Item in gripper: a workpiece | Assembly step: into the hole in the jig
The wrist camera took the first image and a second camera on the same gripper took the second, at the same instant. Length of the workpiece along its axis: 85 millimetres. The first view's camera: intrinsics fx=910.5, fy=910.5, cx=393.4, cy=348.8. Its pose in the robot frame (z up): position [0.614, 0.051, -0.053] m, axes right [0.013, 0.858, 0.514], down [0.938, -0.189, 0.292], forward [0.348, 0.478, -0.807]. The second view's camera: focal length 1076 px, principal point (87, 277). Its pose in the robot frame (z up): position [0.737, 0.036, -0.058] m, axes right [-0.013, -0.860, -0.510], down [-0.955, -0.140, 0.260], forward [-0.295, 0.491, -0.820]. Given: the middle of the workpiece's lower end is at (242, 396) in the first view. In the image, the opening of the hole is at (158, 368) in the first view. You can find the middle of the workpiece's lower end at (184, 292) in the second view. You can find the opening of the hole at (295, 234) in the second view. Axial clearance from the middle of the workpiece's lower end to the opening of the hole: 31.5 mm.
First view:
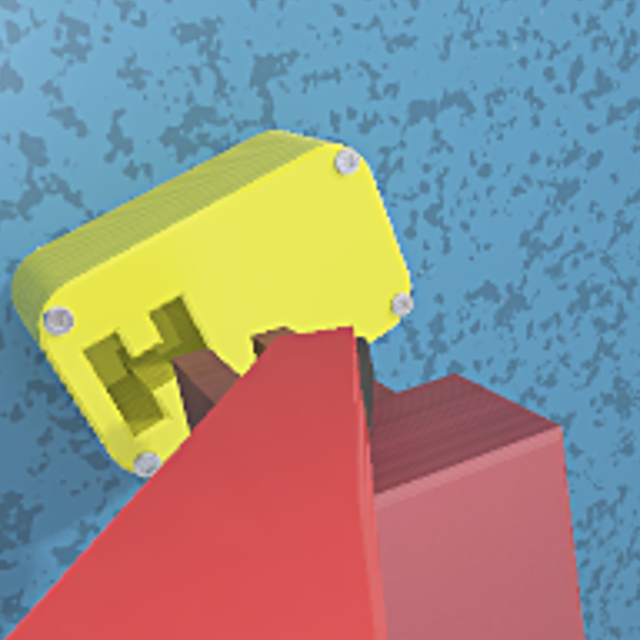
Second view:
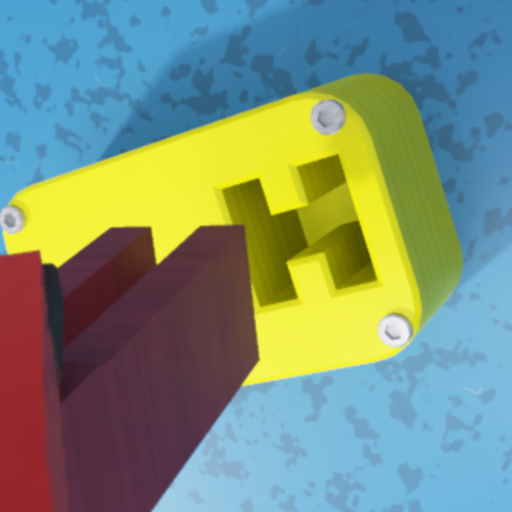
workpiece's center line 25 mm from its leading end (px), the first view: (285, 436)
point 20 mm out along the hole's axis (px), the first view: (189, 399)
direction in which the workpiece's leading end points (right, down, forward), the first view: [-0.44, -0.22, 0.87]
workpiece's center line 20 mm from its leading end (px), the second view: (135, 342)
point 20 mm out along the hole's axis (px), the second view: (253, 262)
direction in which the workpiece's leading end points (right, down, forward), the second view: [0.43, -0.35, 0.83]
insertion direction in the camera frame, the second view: [0.51, -0.26, 0.82]
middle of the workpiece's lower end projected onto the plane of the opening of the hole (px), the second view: (259, 246)
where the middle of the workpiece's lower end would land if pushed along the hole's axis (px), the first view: (188, 349)
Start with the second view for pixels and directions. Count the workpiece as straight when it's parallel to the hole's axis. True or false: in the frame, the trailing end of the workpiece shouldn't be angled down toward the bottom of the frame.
True
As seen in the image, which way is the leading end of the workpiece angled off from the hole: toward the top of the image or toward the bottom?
top
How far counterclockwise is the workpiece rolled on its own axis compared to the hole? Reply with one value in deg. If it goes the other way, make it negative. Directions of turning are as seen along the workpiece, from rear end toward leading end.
-15
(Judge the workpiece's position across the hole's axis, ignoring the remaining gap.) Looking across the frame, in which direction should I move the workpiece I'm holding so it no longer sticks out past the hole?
To the right.
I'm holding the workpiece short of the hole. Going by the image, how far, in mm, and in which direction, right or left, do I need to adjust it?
6.9 mm, right
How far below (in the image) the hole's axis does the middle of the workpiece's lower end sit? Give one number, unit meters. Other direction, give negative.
0.0032
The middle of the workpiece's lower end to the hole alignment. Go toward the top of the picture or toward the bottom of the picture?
up
